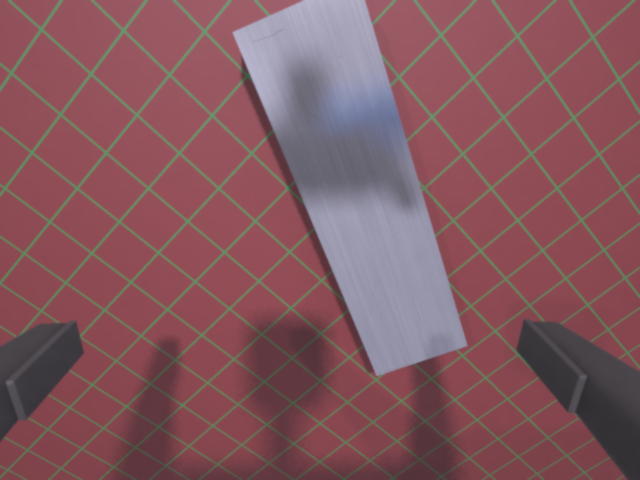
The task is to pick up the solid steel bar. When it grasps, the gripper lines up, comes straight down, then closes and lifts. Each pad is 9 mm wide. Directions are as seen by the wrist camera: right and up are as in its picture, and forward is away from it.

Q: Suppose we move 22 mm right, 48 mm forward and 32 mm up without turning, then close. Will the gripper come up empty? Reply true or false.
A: true

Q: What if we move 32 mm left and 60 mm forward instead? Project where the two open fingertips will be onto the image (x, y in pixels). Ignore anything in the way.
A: (96, 296) and (359, 296)

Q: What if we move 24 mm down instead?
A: (81, 442) and (519, 435)

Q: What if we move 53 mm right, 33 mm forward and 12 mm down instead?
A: (315, 348) and (629, 346)
